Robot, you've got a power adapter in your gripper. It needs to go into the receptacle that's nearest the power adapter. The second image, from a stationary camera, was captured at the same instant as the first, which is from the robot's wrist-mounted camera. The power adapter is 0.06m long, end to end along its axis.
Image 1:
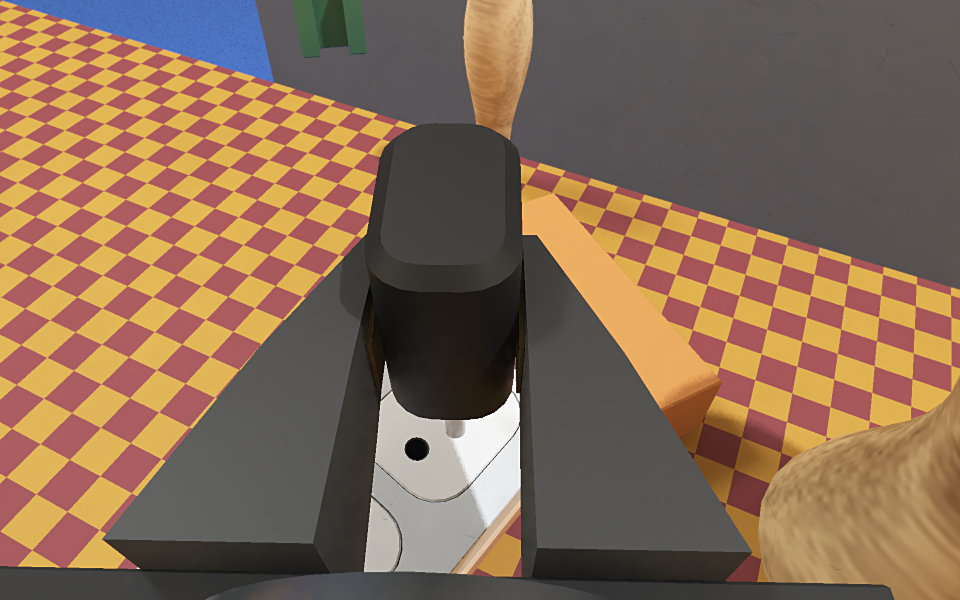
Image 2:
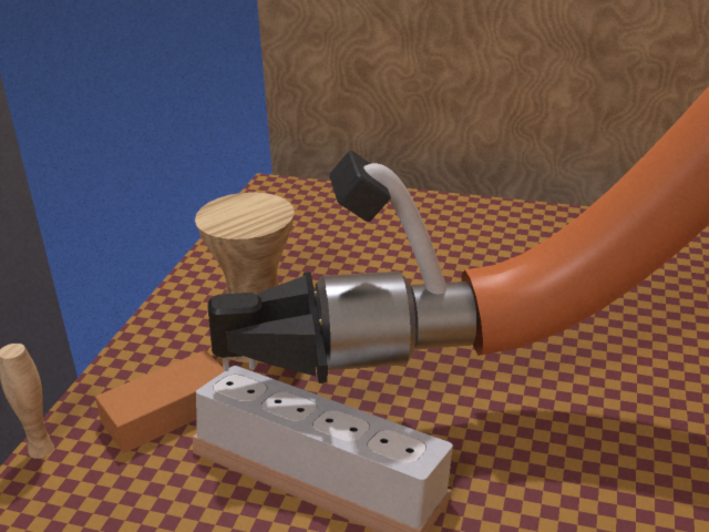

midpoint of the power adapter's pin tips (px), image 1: (457, 391)
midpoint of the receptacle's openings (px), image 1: (443, 421)
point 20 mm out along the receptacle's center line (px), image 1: (454, 382)
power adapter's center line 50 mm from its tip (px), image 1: (448, 233)
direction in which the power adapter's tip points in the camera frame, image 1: [0.00, 0.63, 0.78]
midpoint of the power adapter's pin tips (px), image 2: (239, 369)
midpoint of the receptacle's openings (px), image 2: (240, 387)
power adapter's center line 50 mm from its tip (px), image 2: (235, 312)
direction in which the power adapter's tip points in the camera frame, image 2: [-0.02, 0.84, 0.54]
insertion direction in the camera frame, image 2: [-0.05, 0.92, 0.39]
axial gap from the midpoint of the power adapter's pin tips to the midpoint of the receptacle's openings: 14.5 mm
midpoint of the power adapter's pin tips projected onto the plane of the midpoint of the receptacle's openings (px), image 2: (239, 386)
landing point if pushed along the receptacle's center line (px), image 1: (449, 419)
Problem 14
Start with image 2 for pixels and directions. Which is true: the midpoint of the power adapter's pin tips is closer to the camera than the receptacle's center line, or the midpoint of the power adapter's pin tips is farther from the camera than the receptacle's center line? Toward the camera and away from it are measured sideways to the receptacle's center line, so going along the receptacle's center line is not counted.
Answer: farther
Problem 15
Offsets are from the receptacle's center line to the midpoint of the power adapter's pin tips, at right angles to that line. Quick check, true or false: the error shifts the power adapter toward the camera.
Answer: False
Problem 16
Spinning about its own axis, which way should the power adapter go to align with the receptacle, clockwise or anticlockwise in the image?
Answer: It should go clockwise.
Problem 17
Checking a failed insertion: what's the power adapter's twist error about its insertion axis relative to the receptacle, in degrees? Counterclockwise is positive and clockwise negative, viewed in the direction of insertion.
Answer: 38°
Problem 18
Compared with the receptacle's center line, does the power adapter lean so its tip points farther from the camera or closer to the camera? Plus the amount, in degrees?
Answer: farther, 9 deg
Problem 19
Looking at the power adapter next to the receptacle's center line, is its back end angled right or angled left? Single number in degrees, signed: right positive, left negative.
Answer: -3
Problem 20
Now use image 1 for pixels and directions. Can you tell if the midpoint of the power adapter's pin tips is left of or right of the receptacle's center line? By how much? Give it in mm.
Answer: right, 1.2 mm
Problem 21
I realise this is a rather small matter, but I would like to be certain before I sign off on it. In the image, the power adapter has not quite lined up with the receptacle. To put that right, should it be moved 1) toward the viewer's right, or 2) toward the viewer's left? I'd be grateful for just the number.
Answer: 2
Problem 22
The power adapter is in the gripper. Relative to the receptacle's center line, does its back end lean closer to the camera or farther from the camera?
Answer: farther
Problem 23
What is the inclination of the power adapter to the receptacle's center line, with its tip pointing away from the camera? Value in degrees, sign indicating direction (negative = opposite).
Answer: -2
